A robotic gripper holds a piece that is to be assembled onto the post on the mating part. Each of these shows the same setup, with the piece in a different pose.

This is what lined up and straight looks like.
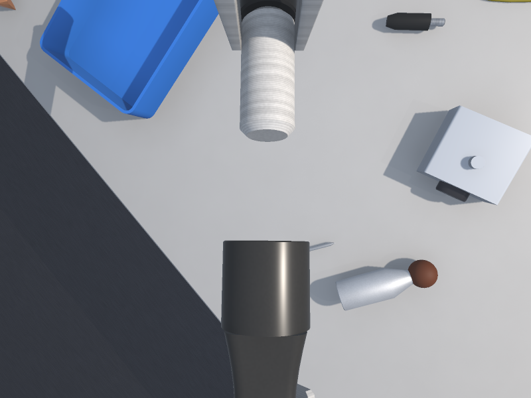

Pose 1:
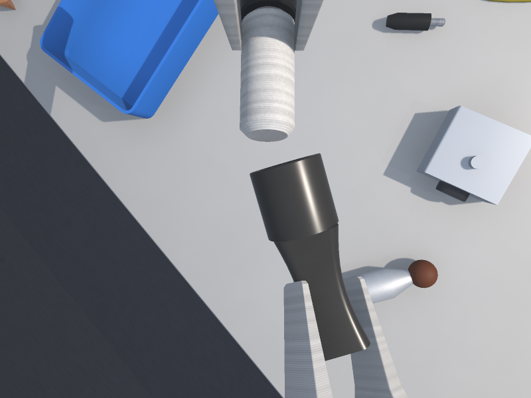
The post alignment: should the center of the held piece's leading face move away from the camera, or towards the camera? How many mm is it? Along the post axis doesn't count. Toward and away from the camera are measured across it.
Towards, 13.4 mm
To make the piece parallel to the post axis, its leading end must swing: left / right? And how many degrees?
Right, 16°
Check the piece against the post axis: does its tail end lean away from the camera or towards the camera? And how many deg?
Away, 14°
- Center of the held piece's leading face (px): [284, 163]

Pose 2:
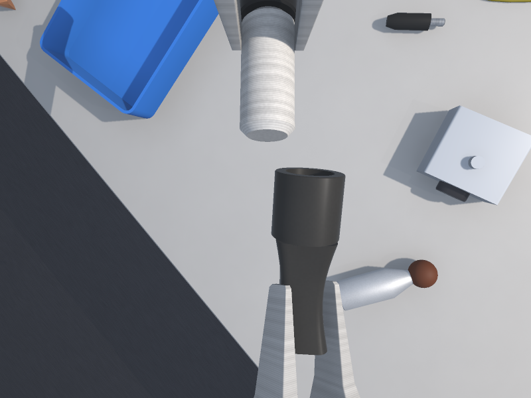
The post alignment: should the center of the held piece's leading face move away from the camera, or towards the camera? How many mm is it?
Towards, 20.2 mm
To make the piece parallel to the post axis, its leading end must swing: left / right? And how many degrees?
Left, 4°
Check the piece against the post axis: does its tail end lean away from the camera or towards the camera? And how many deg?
Away, 19°
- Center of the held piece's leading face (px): [309, 172]

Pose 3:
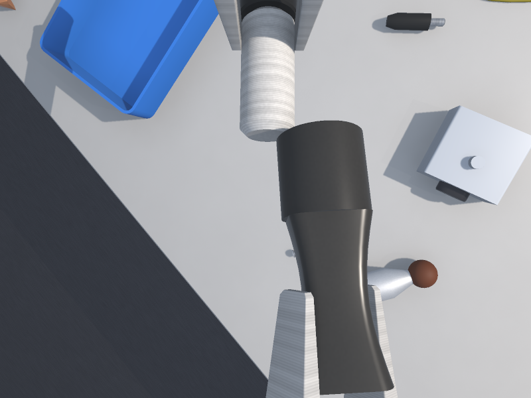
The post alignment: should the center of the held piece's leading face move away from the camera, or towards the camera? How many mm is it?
Away, 1.8 mm
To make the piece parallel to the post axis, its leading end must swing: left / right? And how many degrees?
Right, 4°
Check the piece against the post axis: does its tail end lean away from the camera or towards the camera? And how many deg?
Towards, 4°
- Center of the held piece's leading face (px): [318, 137]

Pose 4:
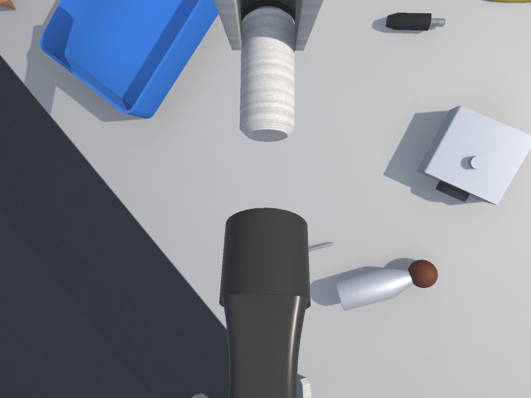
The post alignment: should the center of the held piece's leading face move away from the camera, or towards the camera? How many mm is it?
Towards, 4.6 mm
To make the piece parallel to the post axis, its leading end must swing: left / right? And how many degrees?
Left, 1°
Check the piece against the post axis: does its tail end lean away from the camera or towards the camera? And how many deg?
Towards, 21°
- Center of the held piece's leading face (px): [266, 226]

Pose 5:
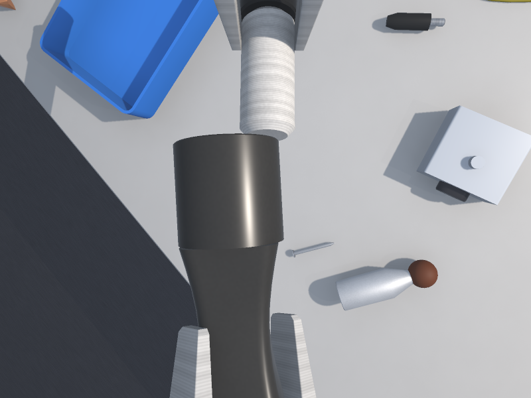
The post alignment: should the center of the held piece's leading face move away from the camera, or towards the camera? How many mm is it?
Away, 19.7 mm
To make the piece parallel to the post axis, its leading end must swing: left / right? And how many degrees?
Right, 4°
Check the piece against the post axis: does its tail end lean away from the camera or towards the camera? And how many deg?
Away, 7°
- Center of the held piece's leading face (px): [226, 143]

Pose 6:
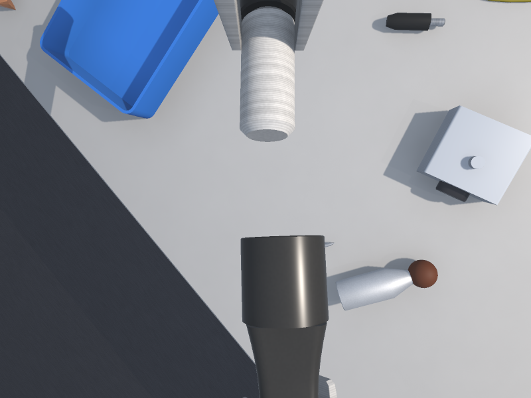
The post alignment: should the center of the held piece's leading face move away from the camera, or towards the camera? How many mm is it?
Towards, 3.0 mm
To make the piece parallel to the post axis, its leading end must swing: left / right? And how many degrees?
Right, 2°
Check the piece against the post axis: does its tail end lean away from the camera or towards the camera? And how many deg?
0°
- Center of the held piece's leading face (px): [282, 236]

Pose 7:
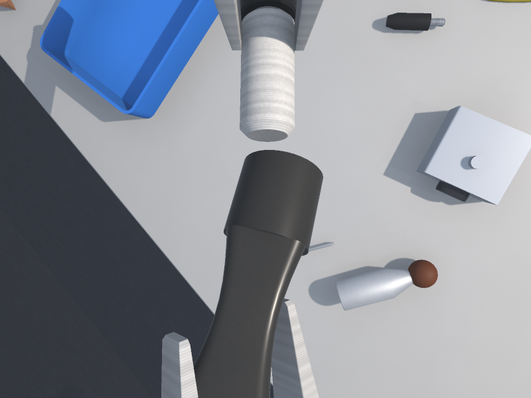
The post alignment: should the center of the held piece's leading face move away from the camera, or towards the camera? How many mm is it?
Towards, 4.1 mm
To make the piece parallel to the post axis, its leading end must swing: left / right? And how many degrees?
Left, 13°
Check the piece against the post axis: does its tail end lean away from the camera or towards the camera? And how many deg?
Towards, 14°
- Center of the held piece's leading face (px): [283, 170]
